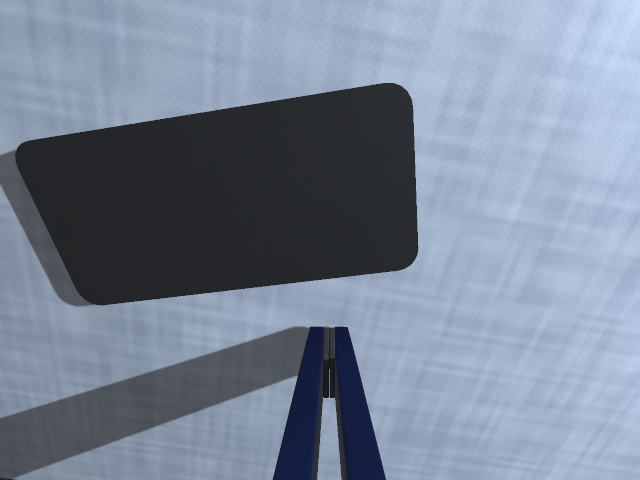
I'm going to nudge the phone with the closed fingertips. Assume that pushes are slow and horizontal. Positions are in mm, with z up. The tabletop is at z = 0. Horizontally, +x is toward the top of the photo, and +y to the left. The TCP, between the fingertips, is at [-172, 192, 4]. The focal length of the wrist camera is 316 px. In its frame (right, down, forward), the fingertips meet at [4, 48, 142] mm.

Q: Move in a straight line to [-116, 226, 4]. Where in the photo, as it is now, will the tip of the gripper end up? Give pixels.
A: [243, 229]

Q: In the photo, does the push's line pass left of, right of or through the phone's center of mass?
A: Through it

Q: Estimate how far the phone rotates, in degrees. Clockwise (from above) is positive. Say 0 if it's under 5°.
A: 0
